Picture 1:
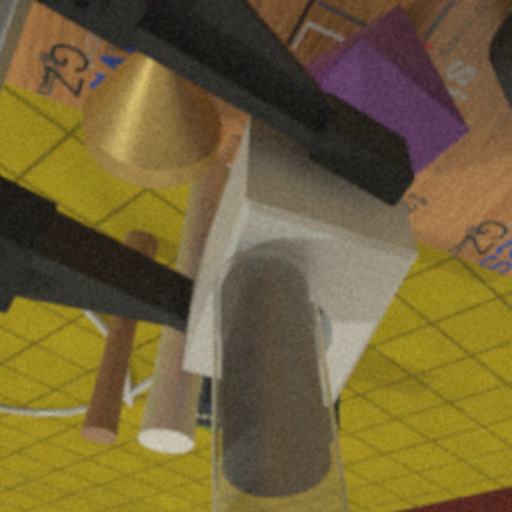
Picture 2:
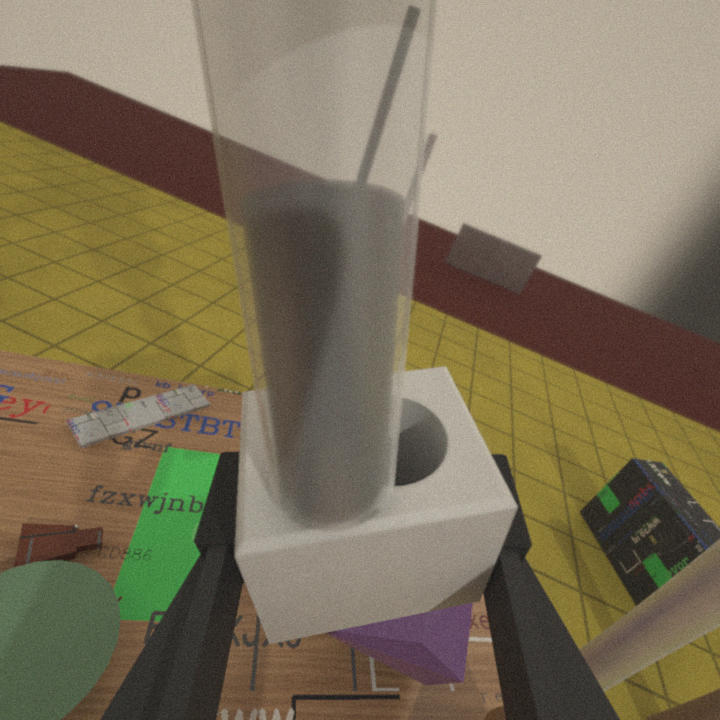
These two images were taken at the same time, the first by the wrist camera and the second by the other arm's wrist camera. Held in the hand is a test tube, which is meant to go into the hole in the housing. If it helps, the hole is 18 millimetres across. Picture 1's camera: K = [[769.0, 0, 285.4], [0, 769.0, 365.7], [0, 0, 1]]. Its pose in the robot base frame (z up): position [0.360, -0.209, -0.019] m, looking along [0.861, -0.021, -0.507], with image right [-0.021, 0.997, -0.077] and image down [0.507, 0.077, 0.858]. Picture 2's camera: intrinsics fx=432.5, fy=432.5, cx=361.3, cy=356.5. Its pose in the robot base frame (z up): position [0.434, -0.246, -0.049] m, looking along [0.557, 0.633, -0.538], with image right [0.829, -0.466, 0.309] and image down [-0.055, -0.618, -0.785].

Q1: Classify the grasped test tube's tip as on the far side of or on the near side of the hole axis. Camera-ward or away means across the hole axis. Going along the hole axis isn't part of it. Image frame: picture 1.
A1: near side
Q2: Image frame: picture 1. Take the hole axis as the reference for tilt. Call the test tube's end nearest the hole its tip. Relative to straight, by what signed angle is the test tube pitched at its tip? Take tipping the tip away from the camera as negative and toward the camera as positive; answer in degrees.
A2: +3°
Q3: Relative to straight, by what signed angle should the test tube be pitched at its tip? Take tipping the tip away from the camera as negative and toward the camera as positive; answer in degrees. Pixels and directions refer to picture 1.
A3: -3°
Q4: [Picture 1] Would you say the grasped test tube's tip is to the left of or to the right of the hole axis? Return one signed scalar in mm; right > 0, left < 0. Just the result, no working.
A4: -3.1
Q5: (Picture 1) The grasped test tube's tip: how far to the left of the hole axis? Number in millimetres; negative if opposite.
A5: 3.1
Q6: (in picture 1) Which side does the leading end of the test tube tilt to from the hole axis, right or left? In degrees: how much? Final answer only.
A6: 3° left
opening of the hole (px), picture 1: (281, 335)
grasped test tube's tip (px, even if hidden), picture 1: (263, 285)
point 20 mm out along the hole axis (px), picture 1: (283, 415)
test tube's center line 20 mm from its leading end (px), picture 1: (270, 369)
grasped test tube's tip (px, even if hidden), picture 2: (333, 479)
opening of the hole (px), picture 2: (389, 436)
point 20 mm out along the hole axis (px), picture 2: (395, 332)
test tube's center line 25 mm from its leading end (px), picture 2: (327, 324)
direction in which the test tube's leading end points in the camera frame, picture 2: [-0.01, 0.82, 0.57]
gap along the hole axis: 0.7 mm
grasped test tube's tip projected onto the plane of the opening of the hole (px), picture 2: (333, 482)
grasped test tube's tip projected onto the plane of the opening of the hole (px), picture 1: (263, 282)
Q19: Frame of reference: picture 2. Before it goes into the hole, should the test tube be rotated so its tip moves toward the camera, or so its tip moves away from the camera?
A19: It should be rotated so its tip moves away from the camera.
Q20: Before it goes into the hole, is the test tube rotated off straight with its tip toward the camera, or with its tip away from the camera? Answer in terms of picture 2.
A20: It's rotated with its tip toward the camera.
